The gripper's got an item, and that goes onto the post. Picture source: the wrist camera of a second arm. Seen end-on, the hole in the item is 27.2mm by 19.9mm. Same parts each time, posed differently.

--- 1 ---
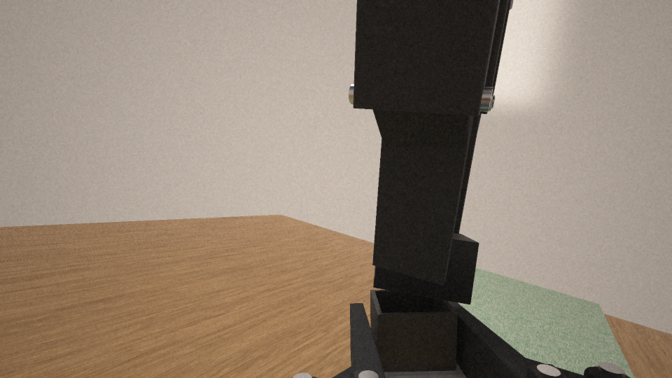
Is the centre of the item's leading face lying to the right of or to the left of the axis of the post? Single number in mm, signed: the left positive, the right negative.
-2.1
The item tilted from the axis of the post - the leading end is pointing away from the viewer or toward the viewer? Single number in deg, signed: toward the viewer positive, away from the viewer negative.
+7
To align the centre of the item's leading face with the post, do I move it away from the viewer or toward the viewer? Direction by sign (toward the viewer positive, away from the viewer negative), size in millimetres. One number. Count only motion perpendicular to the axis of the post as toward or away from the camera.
+0.6
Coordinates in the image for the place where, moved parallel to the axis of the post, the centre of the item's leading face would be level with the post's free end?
(416, 300)

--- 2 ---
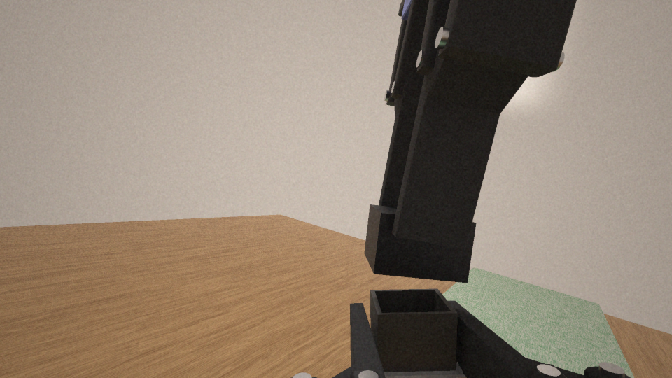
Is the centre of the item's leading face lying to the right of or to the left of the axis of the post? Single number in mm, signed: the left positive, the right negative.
0.0
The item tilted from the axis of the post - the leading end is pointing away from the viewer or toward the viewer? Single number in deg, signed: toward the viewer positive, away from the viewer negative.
+4
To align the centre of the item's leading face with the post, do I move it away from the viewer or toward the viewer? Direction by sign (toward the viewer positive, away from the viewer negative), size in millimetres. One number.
+0.2
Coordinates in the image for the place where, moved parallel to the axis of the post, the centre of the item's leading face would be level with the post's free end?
(410, 300)

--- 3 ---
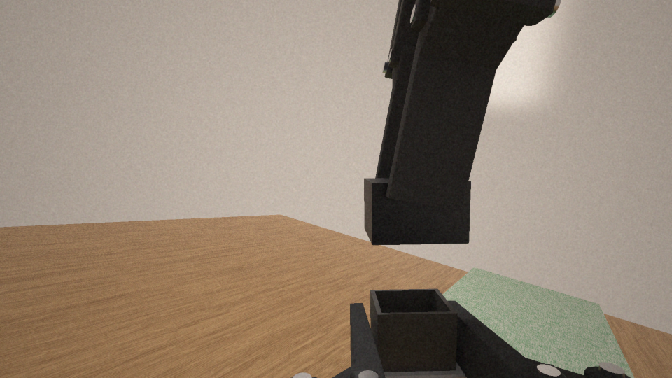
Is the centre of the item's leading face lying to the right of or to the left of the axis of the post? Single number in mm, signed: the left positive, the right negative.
0.0
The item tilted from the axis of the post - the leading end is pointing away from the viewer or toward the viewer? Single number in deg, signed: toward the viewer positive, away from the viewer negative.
0
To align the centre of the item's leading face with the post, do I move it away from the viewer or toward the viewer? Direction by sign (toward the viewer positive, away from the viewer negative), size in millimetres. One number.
0.0
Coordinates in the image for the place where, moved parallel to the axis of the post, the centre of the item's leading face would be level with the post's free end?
(410, 300)

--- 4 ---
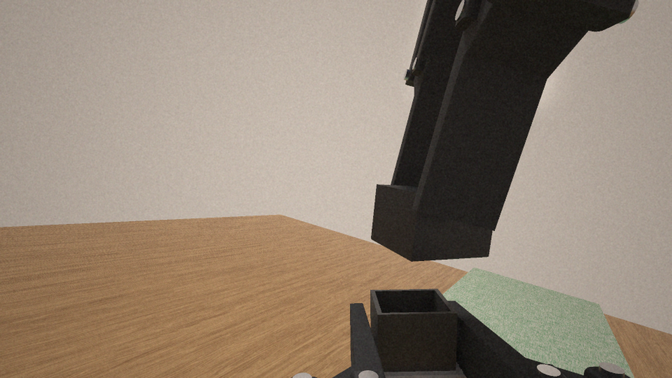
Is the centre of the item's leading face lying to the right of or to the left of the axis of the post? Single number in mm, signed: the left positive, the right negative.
-5.4
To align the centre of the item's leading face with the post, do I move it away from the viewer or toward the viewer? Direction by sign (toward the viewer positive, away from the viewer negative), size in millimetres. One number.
-3.2
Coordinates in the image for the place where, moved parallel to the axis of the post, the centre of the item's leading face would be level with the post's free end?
(426, 306)

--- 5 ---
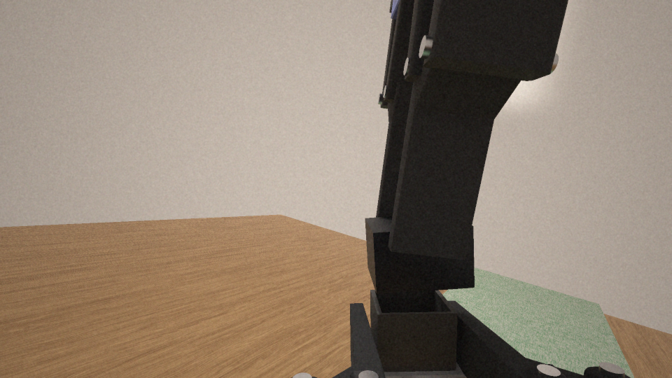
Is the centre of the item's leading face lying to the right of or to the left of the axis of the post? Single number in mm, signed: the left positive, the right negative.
-1.7
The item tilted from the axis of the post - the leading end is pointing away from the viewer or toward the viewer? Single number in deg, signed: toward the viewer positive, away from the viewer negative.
-1
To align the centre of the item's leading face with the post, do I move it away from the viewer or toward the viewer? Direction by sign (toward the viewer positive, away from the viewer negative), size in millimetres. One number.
-2.2
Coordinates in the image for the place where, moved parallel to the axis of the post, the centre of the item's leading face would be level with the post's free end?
(415, 303)

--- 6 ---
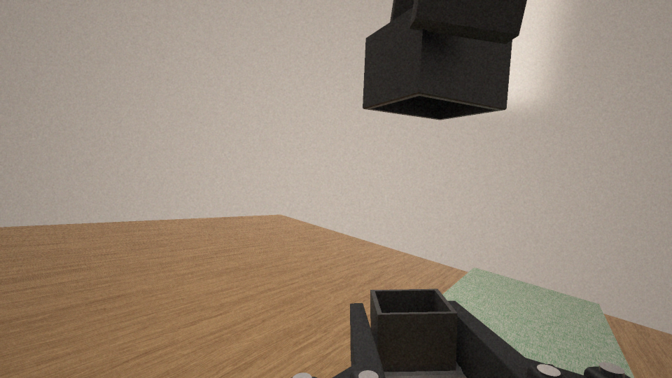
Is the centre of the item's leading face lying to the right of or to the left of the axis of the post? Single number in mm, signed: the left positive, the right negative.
-5.6
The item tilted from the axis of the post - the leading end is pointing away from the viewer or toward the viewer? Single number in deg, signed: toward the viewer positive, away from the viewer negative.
+2
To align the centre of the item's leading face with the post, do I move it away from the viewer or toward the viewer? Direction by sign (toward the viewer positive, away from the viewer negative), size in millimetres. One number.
-17.5
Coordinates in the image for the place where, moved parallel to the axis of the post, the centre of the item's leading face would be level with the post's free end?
(427, 328)

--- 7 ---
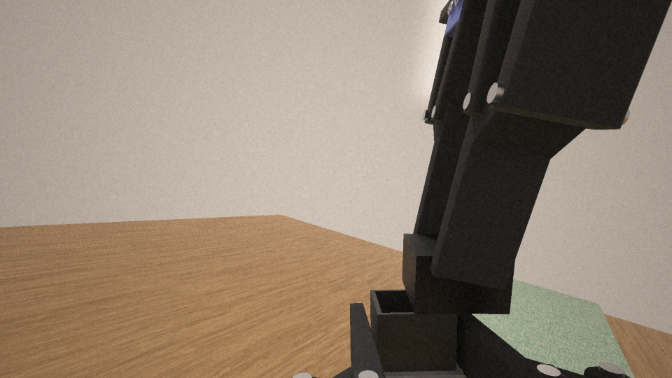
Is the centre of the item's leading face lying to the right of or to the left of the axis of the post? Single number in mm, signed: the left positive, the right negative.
-13.6
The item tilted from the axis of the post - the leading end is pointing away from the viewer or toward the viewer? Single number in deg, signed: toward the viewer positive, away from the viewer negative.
-4
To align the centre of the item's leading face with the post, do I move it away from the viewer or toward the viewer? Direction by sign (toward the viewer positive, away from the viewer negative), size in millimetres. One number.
+5.4
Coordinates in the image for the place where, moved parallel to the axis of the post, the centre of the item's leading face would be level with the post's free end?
(449, 298)

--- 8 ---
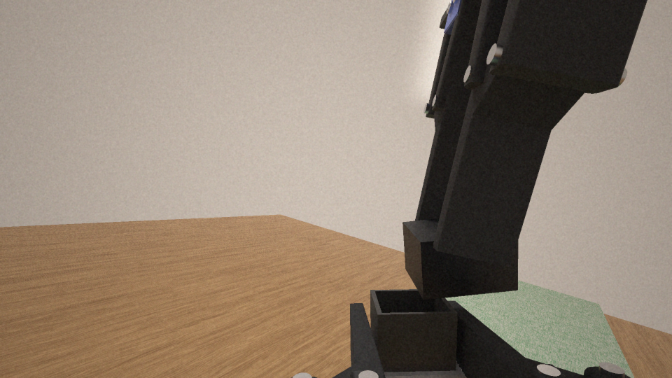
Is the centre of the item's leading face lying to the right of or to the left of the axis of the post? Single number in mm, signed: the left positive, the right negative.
-15.4
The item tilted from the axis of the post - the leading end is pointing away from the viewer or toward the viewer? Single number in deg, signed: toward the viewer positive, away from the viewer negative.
-5
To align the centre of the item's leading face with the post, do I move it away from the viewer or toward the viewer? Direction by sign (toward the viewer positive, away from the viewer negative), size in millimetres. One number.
+5.5
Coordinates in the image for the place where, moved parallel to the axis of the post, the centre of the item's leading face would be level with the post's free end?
(455, 299)
